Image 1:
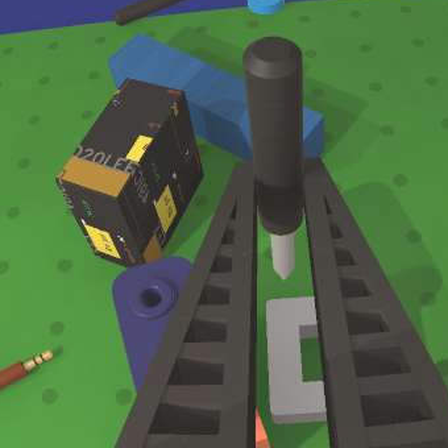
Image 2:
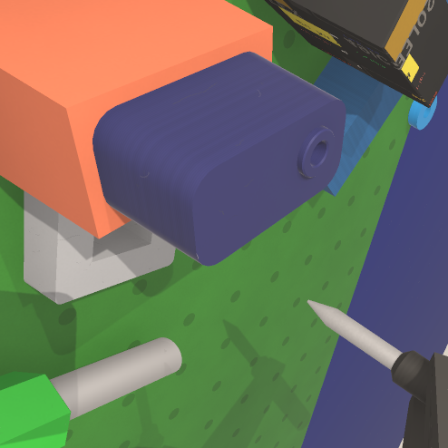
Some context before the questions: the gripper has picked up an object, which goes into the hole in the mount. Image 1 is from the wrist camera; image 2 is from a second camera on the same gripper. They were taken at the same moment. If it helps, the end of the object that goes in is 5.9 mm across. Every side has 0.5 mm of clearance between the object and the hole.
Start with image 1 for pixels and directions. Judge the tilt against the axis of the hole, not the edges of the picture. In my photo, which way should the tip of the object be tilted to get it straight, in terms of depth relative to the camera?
Toward the camera
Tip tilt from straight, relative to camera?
2° away from the camera.
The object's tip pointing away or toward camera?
away
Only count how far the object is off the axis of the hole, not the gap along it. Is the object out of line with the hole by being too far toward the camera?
Yes
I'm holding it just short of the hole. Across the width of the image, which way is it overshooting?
To the right.
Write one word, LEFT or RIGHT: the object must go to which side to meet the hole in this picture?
LEFT
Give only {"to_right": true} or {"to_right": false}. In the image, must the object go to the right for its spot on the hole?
{"to_right": false}
